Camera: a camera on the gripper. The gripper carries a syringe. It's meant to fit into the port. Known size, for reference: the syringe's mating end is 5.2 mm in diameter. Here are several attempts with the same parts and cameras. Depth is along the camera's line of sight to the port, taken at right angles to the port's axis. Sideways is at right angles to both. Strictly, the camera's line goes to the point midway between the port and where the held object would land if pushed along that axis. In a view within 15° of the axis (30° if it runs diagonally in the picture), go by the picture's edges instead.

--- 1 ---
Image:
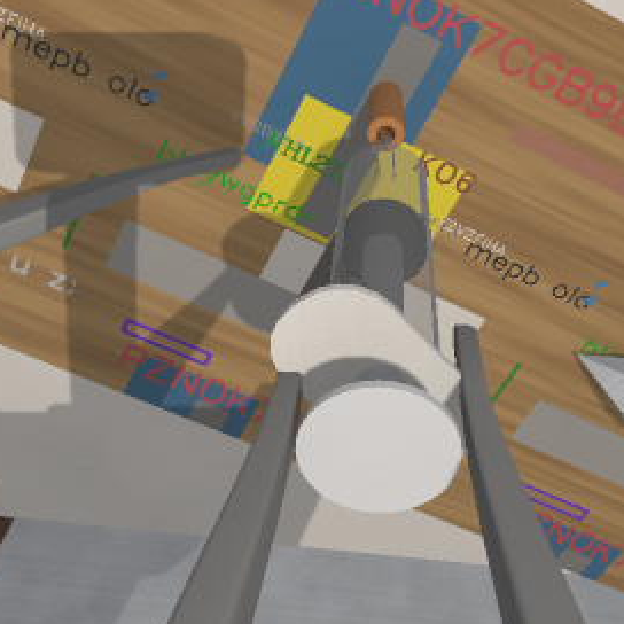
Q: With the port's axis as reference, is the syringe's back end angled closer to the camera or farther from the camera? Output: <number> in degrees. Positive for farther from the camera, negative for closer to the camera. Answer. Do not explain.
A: 1

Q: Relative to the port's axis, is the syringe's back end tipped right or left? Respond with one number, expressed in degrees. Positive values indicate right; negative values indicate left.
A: 0
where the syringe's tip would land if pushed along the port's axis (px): [386, 134]
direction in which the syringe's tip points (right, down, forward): [0.03, -0.43, 0.90]
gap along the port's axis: 5.9 mm

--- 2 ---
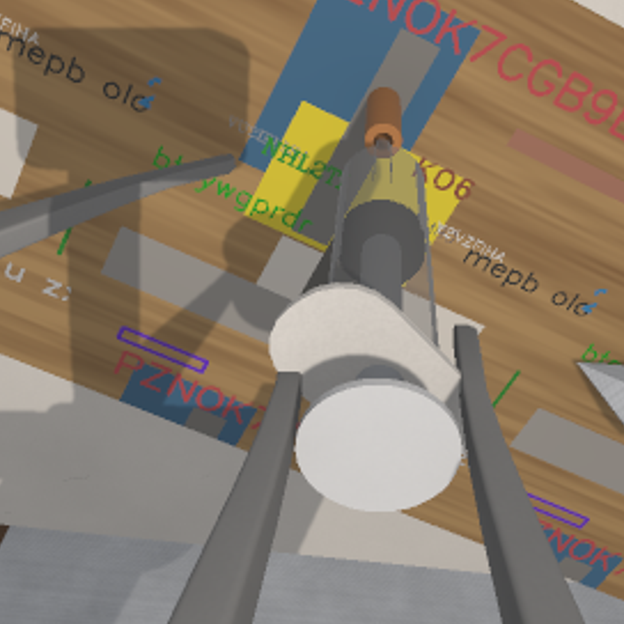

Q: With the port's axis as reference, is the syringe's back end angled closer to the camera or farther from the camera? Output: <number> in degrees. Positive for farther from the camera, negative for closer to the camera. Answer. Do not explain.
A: 0

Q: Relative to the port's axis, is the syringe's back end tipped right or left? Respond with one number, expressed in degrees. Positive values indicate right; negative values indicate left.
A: 0
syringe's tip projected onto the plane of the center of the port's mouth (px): [383, 141]
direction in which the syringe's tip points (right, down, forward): [0.02, -0.42, 0.91]
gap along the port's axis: 2.5 mm

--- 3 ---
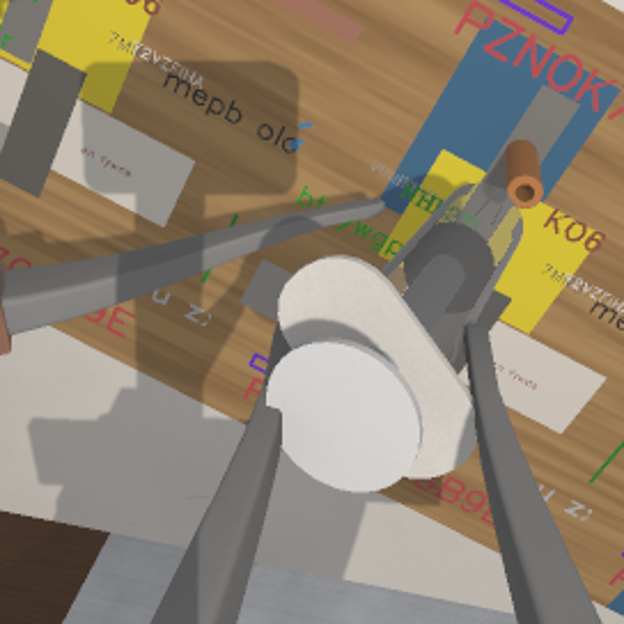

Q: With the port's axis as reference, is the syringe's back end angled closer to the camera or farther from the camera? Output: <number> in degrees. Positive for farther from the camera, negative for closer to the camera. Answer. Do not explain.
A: -8

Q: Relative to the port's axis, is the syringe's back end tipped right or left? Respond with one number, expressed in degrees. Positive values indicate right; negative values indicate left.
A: -13
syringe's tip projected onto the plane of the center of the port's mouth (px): [500, 175]
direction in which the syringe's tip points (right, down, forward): [0.36, -0.26, 0.90]
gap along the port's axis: 13.6 mm

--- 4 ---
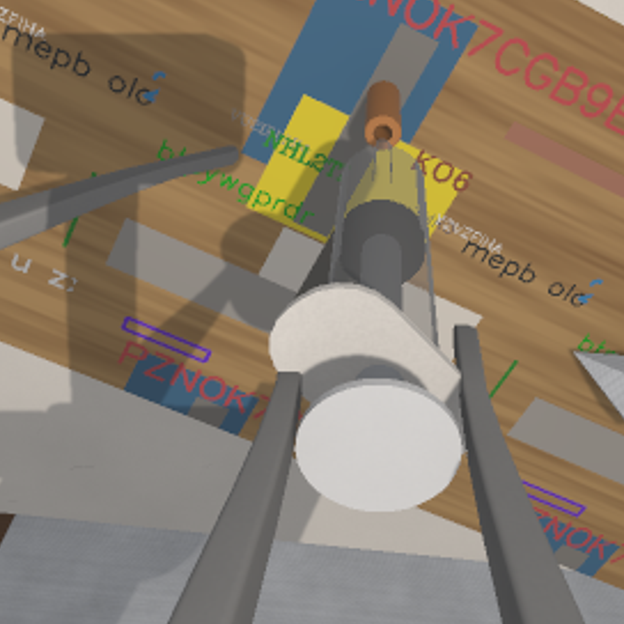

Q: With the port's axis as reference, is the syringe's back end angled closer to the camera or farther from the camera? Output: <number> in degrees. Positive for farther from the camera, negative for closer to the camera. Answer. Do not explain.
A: 0

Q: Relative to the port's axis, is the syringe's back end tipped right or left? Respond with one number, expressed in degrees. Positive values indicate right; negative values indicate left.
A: 0
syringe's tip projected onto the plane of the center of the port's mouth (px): [383, 133]
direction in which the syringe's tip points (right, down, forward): [0.02, -0.42, 0.91]
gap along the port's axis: 8.3 mm

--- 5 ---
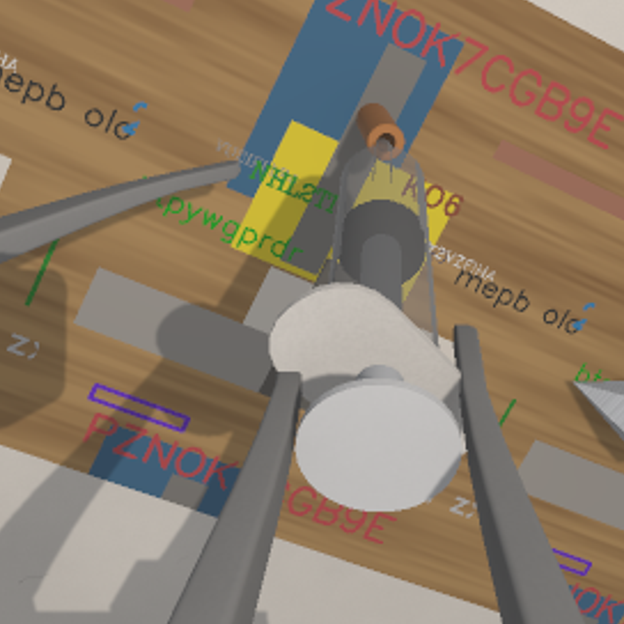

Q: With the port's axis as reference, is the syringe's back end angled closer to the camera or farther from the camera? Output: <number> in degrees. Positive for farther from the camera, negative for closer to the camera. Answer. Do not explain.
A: 5

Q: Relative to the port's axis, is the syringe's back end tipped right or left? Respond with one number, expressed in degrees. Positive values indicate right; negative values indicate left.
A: -12
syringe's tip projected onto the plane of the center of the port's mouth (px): [381, 142]
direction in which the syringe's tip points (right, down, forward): [0.02, -0.42, 0.91]
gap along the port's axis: 3.4 mm

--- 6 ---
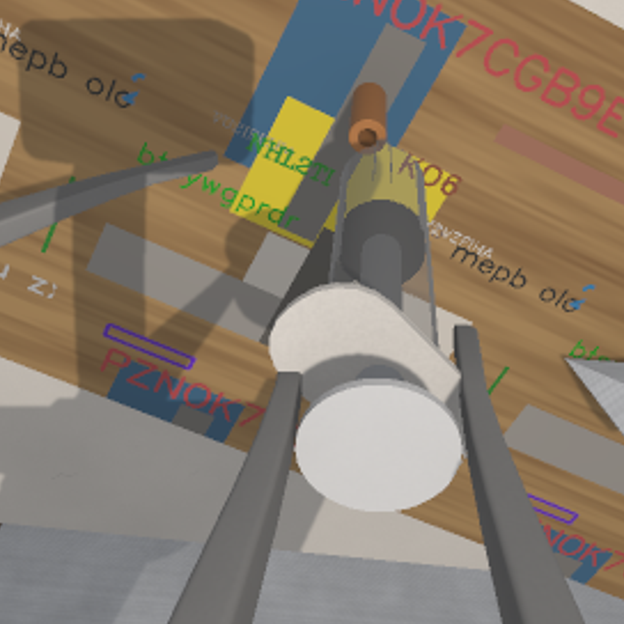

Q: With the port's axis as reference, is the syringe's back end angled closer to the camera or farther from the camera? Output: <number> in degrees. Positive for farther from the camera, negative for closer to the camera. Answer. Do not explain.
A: 0

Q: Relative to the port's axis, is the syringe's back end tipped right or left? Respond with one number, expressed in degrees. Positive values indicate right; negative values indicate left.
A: 0
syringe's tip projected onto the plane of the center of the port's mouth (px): [383, 143]
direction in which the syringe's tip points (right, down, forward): [0.02, -0.42, 0.91]
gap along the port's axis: 1.0 mm

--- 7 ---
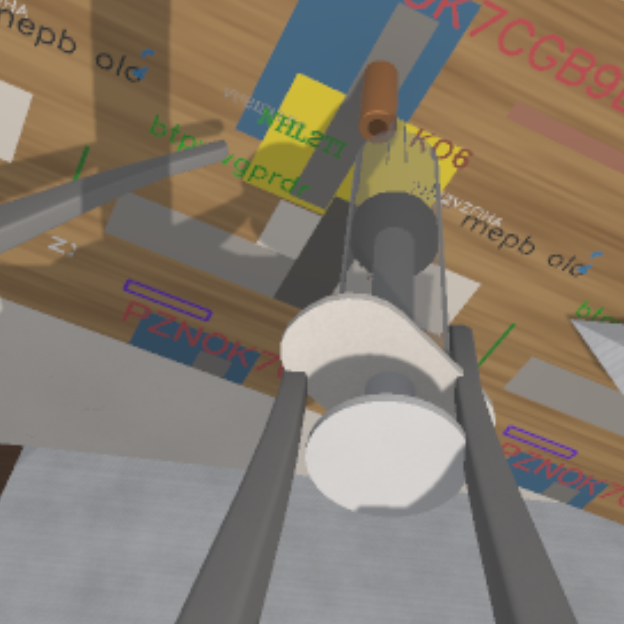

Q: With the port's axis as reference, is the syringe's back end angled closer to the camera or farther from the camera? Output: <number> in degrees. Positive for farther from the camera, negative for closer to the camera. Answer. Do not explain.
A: -5

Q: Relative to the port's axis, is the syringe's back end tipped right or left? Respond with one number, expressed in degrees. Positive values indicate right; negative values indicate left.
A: 0
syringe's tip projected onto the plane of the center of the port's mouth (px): [397, 122]
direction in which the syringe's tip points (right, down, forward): [0.04, -0.48, 0.87]
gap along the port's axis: 1.3 mm

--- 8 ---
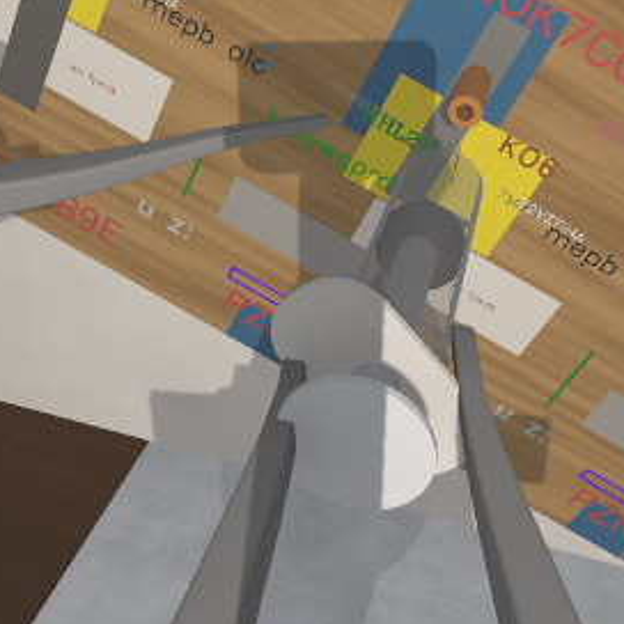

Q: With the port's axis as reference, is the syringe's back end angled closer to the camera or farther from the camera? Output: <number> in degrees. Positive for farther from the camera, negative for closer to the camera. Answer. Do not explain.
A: 0

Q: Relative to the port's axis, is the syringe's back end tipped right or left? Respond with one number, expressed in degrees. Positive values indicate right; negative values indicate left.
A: 0
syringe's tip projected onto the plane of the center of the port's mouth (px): [464, 112]
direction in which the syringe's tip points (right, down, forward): [0.22, -0.41, 0.89]
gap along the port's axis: 27.3 mm
